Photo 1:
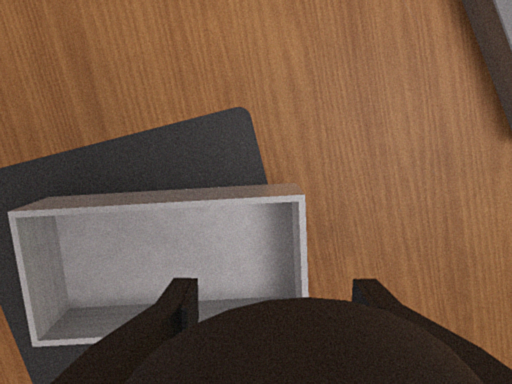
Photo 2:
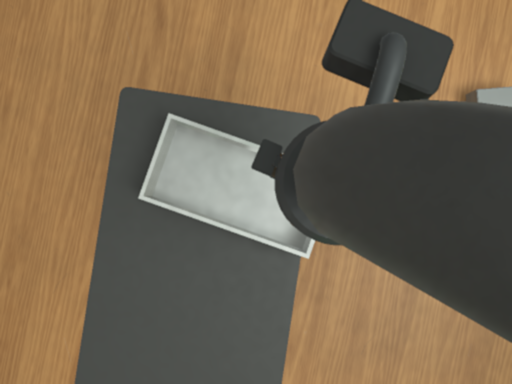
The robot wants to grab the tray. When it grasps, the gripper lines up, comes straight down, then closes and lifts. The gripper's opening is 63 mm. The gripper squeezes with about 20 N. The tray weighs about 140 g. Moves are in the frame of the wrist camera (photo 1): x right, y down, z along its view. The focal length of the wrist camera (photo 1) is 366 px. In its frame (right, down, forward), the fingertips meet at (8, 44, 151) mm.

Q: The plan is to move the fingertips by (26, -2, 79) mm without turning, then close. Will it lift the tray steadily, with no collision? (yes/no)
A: no

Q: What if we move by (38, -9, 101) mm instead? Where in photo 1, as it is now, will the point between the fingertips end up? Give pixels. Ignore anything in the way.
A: (323, 243)

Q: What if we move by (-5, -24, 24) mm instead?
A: (262, 233)

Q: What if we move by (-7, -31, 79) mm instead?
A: (257, 213)

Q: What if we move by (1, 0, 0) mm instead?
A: (277, 298)

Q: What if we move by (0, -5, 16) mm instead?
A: (273, 277)

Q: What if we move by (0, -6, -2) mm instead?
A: (275, 285)
